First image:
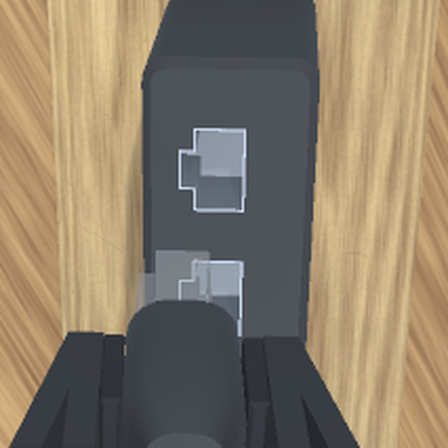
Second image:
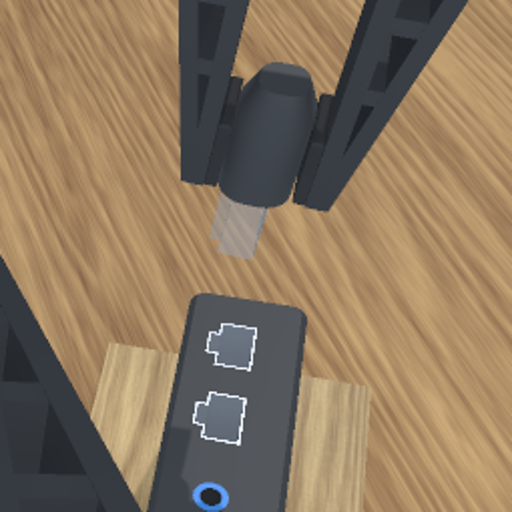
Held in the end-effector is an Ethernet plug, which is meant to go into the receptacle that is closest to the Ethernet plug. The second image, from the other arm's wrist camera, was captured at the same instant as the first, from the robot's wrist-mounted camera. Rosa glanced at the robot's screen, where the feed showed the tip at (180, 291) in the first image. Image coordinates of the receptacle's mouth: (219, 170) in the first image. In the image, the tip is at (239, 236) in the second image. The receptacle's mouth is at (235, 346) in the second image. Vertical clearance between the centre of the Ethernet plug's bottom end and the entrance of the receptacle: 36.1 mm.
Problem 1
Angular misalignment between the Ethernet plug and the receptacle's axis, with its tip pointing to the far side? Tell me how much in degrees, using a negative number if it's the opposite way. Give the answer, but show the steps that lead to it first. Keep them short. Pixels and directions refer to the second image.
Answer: Tip at (239, 236)
30 mm back along its center line: (272, 123)
If it were straight, that would be at (259, 115)
The difference has a component of 5.8 px to the near side
At about 3.41 px/mm, that's 5.8 / 3.41 = 1.7 mm
Its back end leans asin(1.7 / 30) = 3° that way, so its tip points to the far side
Answer: +3
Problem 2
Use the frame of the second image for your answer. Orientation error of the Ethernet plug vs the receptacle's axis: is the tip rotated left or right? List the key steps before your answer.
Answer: Tip at (239, 236)
30 mm back along its center line: (272, 123)
If it were straight, that would be at (259, 115)
The difference has a component of 13.8 px right
At about 5.8 px/mm, that's 13.8 / 5.8 = 2.4 mm
Its back end leans asin(2.4 / 30) = 5° that way, so its tip points left
Answer: Left
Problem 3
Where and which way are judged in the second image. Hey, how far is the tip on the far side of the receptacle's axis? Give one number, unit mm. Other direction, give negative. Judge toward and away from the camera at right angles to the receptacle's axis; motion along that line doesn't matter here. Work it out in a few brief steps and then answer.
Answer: The second image: tip at (239, 236), receptacle at (235, 346)
The first image: tip at (180, 291), receptacle at (219, 170)
Let g be the gap along the axis, d the offset away from the second image's camera, and s the offset to the right in the second image
s ≈ -3.1 mm
In the second image it looks 21.6 mm out along the axis: 0.68 g + 0.74 d + 0.01 s = 21.6
In the first image it looks 15.6 mm out along the axis: 0.32 g - 0.94 d - 0.11 s = 15.6
Solving: g = 36.1 mm, d = -3.9 mm
Answer: -3.9
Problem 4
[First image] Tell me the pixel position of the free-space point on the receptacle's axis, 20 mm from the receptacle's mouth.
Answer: (212, 218)
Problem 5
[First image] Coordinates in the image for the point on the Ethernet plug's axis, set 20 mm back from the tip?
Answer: (182, 370)
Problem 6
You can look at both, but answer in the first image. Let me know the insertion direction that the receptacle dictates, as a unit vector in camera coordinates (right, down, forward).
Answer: [0.08, -0.50, 0.86]
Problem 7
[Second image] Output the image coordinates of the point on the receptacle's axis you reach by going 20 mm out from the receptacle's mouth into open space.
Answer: (247, 282)
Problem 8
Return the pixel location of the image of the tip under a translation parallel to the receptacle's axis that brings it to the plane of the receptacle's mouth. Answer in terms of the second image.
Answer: (219, 356)
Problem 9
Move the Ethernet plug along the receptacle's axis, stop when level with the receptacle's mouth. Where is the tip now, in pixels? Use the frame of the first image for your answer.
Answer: (198, 194)
